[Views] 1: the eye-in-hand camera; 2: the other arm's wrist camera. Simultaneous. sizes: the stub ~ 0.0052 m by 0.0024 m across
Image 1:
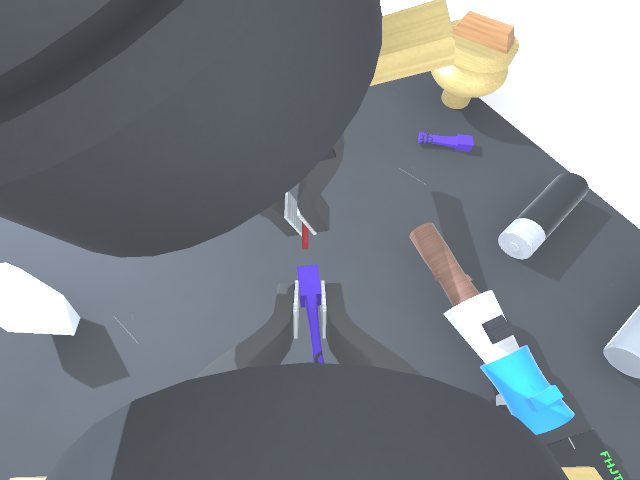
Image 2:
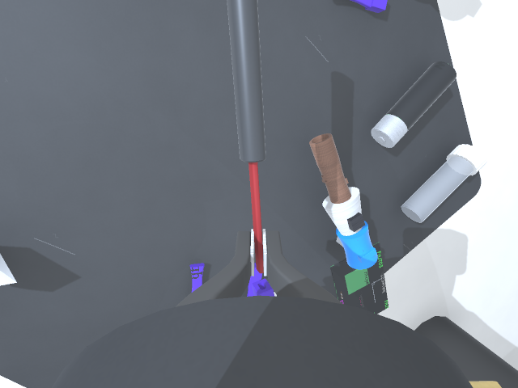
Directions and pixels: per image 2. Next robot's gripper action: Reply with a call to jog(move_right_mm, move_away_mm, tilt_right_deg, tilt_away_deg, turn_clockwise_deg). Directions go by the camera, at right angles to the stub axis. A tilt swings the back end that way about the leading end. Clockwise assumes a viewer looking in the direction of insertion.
jog(-0.3, -2.0, -7, 1, 2)

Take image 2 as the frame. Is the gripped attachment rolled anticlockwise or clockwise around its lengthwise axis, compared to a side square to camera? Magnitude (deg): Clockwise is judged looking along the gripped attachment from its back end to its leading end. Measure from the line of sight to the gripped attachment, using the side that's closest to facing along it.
13 deg clockwise
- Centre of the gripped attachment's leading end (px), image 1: (307, 271)
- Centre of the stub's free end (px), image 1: (305, 246)
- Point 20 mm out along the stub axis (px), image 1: (304, 297)
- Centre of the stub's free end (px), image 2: (260, 270)
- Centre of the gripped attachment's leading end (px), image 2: (262, 285)
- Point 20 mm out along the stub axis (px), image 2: (262, 308)
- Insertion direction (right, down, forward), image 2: [-0.06, -0.95, -0.29]
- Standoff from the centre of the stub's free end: 10 mm
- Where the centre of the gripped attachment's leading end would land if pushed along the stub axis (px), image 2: (260, 267)
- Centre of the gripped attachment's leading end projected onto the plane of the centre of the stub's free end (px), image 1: (307, 248)

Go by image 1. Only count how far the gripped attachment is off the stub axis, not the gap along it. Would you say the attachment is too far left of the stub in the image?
No

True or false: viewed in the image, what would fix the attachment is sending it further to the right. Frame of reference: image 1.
False
